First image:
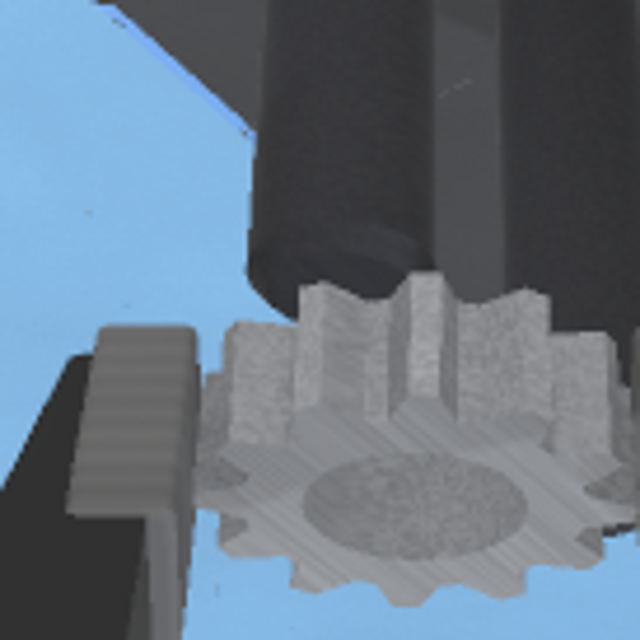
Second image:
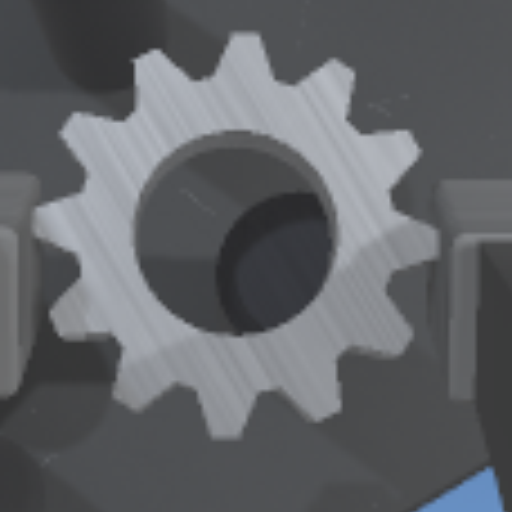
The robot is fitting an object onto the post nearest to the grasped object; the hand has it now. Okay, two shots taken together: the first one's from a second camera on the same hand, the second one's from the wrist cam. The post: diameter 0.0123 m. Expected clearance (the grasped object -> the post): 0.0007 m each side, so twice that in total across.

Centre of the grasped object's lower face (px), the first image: (416, 387)
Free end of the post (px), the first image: (340, 293)
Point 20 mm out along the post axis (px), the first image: (330, 606)
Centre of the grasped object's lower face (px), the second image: (233, 243)
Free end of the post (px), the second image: (301, 274)
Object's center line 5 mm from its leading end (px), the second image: (235, 236)
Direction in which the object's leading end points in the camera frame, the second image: [0.01, 0.18, 0.98]
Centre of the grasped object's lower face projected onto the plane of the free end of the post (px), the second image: (233, 251)
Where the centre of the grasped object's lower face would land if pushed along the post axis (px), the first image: (417, 306)
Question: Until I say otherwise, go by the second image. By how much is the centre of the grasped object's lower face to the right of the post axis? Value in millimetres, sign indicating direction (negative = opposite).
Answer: -4.9
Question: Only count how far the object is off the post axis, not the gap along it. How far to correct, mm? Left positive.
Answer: -4.9 mm
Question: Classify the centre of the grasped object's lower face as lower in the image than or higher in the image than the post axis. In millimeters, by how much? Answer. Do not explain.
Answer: 1.7 mm higher
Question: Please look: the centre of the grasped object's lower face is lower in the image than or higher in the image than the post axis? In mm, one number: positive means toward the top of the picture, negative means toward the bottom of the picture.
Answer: 1.7
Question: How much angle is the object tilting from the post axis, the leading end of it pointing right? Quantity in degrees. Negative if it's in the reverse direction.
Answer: 0
